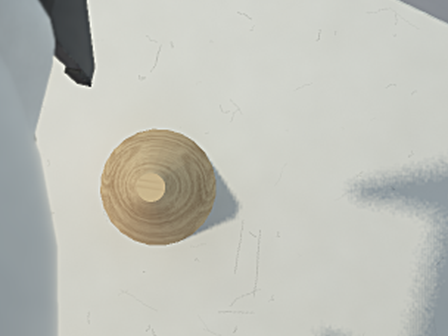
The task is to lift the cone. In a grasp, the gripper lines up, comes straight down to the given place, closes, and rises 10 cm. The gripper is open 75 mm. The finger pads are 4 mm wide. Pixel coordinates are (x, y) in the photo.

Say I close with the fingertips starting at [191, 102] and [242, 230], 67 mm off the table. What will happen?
The fingers miss it, and close on air.
